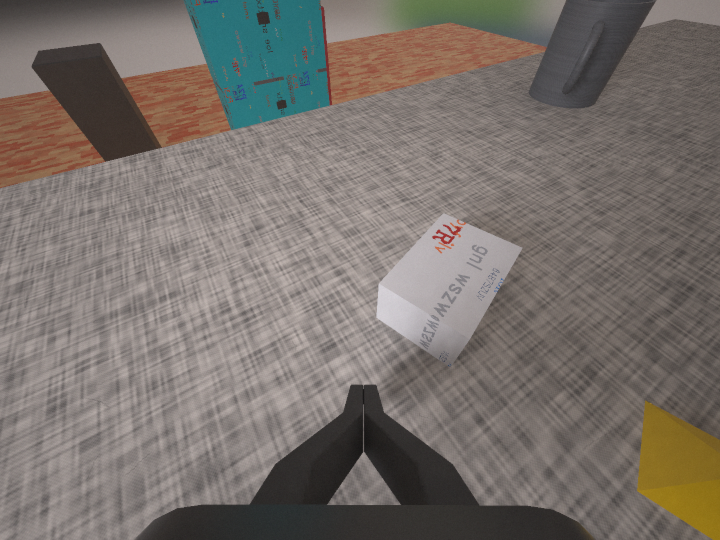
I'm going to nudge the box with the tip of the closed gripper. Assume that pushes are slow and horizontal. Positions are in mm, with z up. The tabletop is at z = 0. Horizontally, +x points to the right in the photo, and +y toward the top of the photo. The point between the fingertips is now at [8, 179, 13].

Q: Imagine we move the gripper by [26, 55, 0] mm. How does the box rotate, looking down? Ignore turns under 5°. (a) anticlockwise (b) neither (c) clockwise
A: c
